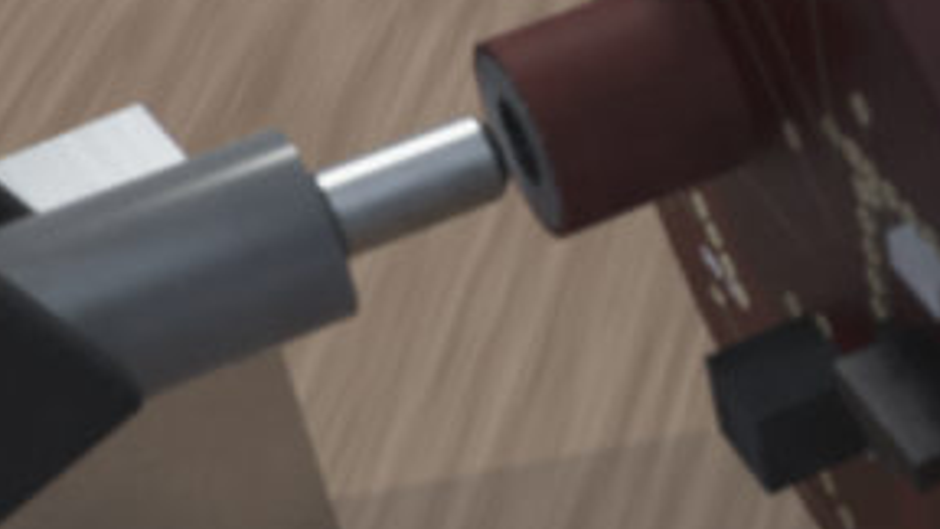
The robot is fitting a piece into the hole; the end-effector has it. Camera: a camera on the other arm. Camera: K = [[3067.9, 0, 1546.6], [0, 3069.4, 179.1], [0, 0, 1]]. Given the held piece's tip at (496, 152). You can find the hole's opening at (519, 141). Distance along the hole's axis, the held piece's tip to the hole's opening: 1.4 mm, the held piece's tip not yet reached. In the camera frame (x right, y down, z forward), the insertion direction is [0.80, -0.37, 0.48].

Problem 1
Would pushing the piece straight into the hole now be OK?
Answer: Yes. It's lined up and straight, so slide it straight in.
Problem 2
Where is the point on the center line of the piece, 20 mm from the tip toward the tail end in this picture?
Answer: (158, 281)
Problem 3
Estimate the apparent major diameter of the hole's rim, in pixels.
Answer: 98 px
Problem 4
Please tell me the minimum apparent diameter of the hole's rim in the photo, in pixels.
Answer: 20 px
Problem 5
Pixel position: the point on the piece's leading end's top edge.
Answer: (484, 122)
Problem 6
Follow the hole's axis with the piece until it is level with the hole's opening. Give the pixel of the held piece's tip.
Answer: (519, 143)
